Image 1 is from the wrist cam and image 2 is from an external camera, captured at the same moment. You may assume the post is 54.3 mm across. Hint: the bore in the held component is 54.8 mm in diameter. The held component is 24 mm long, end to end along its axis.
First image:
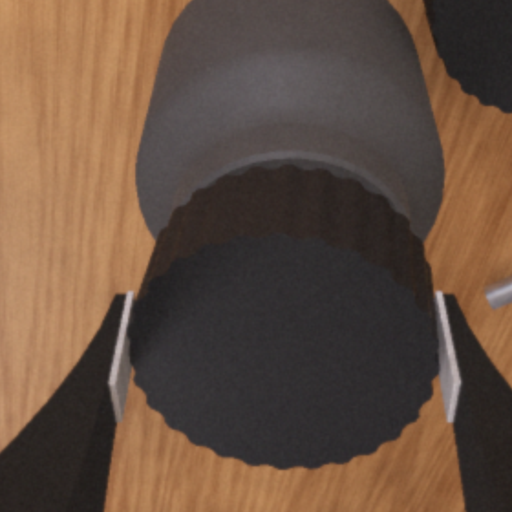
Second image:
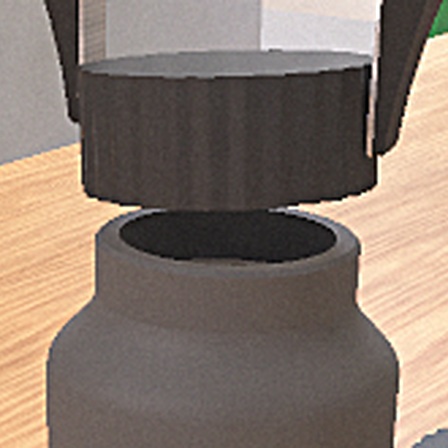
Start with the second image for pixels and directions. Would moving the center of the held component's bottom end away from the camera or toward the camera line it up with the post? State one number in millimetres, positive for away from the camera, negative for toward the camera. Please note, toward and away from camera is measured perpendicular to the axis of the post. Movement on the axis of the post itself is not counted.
0
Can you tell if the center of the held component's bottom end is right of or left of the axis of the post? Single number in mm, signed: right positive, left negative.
0
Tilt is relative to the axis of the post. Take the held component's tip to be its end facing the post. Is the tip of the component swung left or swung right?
It's swung right.
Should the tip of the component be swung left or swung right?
It should be swung left.
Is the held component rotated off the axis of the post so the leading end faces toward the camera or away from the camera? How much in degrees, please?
Toward, 5°
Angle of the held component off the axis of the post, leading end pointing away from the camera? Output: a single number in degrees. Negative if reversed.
-5
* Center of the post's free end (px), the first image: (290, 259)
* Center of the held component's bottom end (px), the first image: (290, 288)
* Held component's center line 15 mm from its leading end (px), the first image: (284, 334)
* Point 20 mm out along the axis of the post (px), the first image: (291, 322)
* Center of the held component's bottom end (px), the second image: (229, 186)
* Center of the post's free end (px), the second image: (227, 234)
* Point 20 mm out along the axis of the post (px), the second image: (231, 133)
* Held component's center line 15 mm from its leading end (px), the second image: (228, 108)
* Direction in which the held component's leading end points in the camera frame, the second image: [0.03, 0.91, 0.41]
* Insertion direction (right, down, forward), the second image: [-0.02, 0.87, 0.49]
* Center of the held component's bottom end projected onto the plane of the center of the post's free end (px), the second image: (227, 234)
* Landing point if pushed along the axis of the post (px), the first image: (289, 259)
